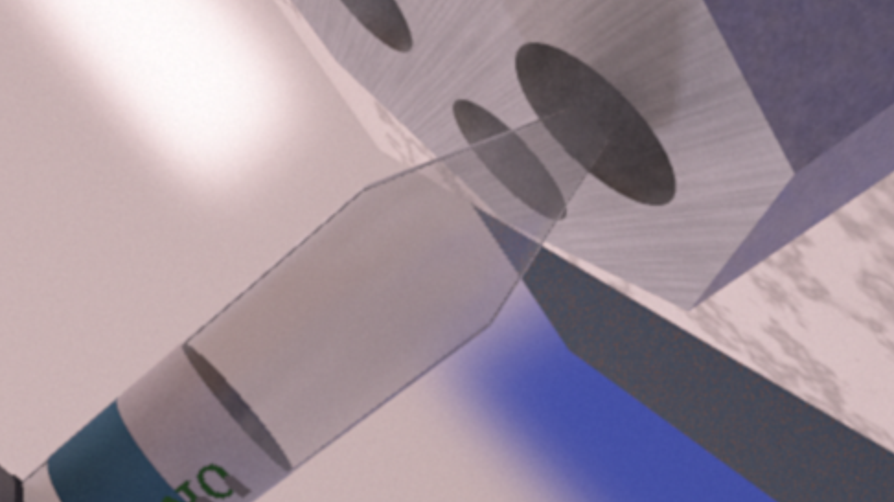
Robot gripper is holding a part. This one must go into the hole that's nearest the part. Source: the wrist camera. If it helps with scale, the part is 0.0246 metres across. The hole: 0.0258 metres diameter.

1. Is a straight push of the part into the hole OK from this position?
Yes. It's lined up and straight, so push it straight in.
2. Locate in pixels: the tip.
(587, 126)
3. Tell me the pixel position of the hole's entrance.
(590, 126)
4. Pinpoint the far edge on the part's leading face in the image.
(580, 132)
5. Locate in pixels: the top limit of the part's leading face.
(570, 108)
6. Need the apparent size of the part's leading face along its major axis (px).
51 px
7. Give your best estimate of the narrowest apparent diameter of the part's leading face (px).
19 px
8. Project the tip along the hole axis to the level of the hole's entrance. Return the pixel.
(588, 125)
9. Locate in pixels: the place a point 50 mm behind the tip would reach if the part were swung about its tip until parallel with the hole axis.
(253, 393)
